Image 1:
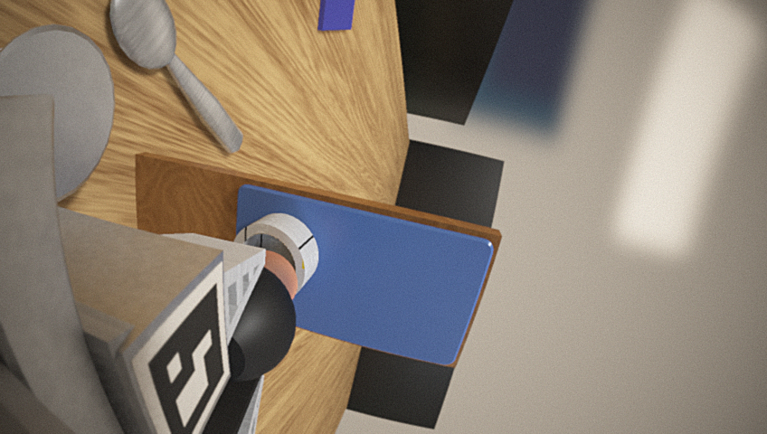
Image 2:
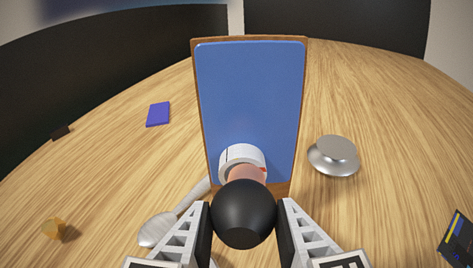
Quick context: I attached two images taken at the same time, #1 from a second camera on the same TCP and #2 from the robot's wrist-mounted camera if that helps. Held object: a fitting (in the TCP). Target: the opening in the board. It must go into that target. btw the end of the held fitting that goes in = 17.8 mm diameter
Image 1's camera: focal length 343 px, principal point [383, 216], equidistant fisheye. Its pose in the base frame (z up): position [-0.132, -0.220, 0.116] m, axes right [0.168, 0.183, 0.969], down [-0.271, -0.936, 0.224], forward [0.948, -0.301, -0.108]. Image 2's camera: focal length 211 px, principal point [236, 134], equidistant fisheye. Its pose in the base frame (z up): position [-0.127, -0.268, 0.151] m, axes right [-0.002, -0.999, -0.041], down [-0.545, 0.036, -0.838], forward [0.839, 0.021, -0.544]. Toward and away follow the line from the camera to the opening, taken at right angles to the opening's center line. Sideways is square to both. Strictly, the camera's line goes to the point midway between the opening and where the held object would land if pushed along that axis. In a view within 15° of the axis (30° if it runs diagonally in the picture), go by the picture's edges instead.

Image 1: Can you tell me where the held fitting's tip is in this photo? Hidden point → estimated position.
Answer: [268, 278]
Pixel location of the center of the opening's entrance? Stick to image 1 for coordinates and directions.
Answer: [266, 264]
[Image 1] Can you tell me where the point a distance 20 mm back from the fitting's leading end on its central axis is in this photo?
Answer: [243, 311]
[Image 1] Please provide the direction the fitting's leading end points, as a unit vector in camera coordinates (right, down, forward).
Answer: [-0.01, -0.22, 0.98]
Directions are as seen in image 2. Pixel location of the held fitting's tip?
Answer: [246, 178]
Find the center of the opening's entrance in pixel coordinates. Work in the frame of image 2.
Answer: [242, 176]
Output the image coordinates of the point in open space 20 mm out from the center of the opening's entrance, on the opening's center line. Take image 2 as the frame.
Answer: [243, 207]
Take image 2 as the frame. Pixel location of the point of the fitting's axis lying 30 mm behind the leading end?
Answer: [242, 224]
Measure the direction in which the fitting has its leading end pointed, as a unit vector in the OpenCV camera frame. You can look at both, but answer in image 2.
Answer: [0.09, -0.40, 0.91]
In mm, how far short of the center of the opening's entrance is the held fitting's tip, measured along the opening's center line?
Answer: 4.5 mm
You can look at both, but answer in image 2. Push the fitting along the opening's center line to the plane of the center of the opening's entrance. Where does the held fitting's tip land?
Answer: [246, 171]
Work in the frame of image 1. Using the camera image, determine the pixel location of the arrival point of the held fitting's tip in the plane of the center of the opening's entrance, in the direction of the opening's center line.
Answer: [275, 272]
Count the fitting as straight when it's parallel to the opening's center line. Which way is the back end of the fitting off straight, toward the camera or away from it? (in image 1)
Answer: Toward the camera, by 10°.
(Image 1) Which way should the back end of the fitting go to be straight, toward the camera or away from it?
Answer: Away from the camera, by 10°.
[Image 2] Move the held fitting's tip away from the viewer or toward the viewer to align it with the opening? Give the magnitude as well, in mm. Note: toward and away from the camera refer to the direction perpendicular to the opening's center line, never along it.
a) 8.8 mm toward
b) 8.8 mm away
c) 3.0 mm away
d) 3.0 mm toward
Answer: c
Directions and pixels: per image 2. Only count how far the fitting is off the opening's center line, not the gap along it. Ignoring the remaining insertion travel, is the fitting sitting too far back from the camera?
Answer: No.
